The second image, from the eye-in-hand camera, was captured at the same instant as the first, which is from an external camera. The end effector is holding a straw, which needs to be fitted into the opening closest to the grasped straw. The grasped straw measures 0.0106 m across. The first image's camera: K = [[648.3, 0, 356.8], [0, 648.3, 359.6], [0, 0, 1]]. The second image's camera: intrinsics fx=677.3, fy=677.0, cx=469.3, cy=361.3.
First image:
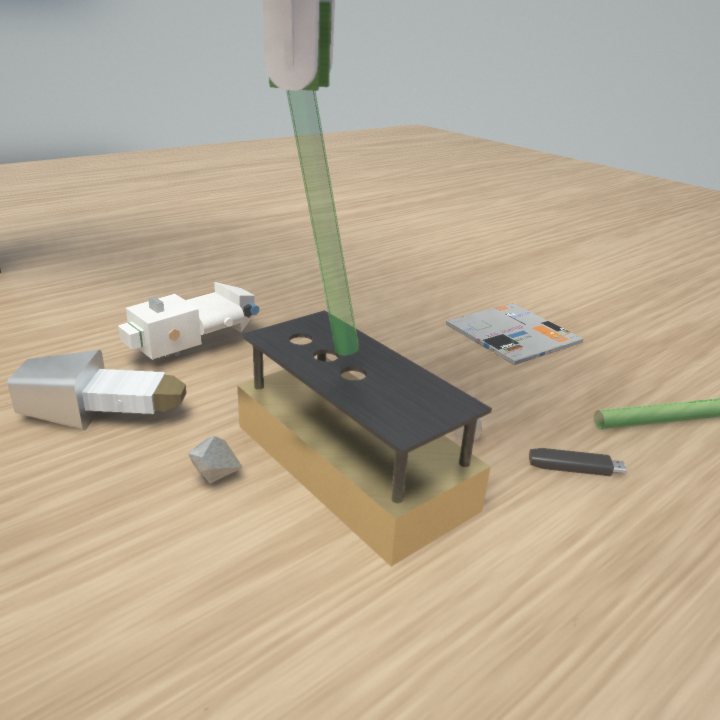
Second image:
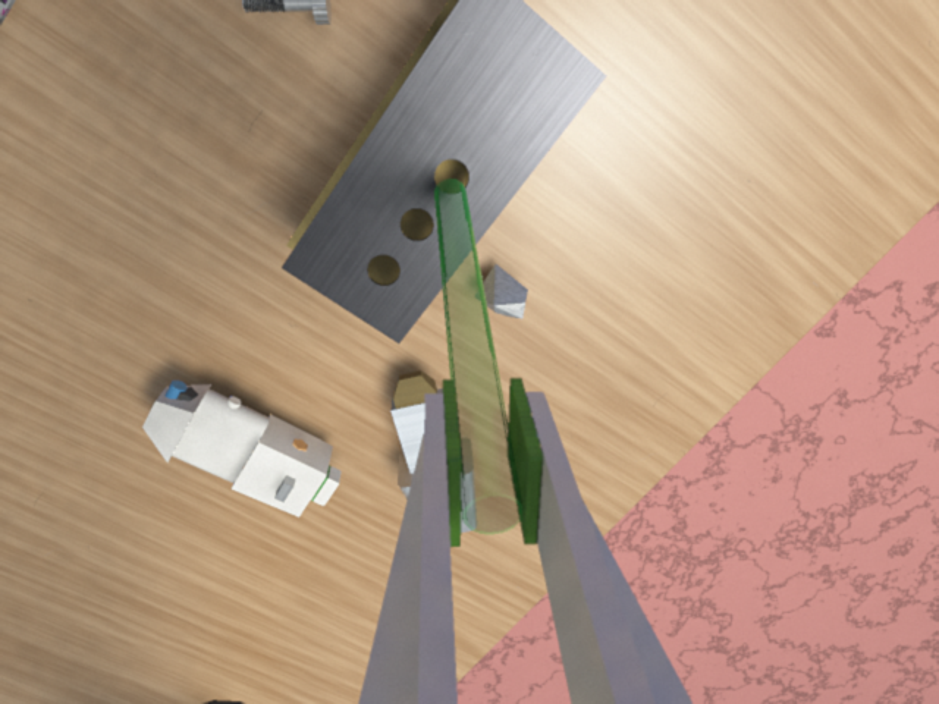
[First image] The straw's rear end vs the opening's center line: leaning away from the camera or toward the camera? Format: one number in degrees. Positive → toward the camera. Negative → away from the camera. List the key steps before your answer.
If it were straight, the straw would be seen about 62° from end-on
It's seen about 64° from end-on
Its rear end leans 64 - 62 = 2° away from the camera, so its leading end points toward the camera
So: -2
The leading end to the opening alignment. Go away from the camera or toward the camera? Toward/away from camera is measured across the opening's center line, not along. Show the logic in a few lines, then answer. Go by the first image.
Leading end at (347, 349), opening at (353, 373)
Gap along the axis ≈ 10.9 mm
Pushed straight in, it lands at (346, 371)
Its miss has a component of 2.0 px away from the camera
Scale that way ≈ 1.11 px/mm
Offset = 2.0 / 1.11 = 1.8 mm
So: Toward
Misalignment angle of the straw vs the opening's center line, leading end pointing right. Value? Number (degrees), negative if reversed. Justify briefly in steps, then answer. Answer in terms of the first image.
Leading end at (347, 349)
50 mm back along its center line: (327, 241)
If it were straight, that would be at (351, 240)
The difference has a component of 24.1 px left
At about 2.46 px/mm, that's 24.1 / 2.46 = 9.8 mm
Its rear end leans asin(9.8 / 50) = 11° that way, so its leading end points right
So: 11
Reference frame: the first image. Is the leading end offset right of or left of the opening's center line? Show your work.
Leading end at (347, 349), opening at (353, 373)
Gap along the axis ≈ 10.9 mm
Pushed straight in, it lands at (346, 371)
Its miss has a component of 6.9 px left
Scale that way ≈ 2.22 px/mm
Offset = 6.9 / 2.22 = 3.1 mm
So: Left
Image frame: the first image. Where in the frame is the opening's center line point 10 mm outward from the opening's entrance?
(354, 353)
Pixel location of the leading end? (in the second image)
(450, 194)
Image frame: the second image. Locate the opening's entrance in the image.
(452, 176)
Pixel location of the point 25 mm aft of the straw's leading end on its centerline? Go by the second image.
(454, 228)
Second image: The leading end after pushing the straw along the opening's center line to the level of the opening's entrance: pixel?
(449, 187)
